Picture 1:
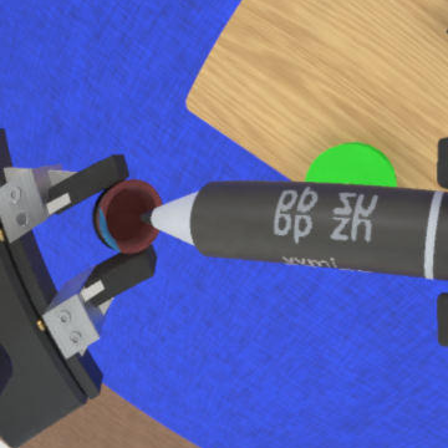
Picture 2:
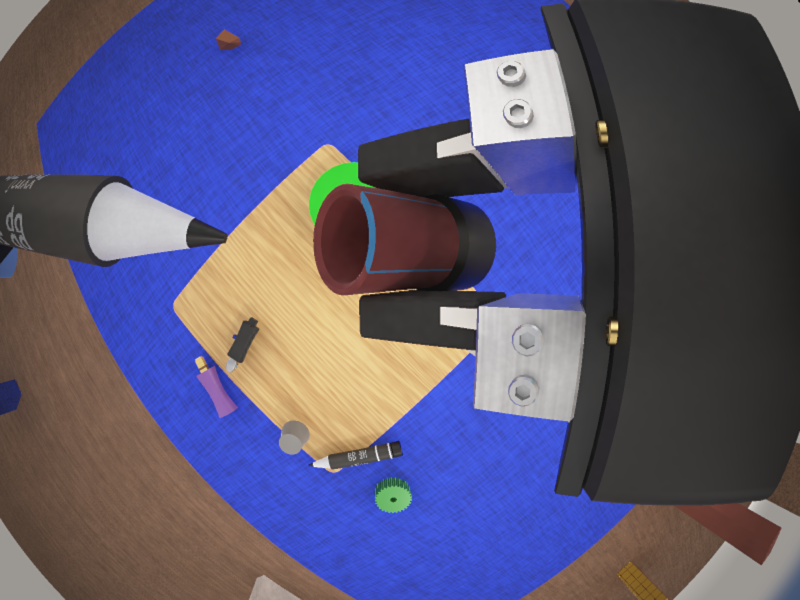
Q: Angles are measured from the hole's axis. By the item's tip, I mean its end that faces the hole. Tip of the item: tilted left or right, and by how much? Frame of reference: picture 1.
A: Left by 32°
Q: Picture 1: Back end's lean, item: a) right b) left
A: a
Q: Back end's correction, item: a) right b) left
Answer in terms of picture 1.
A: b
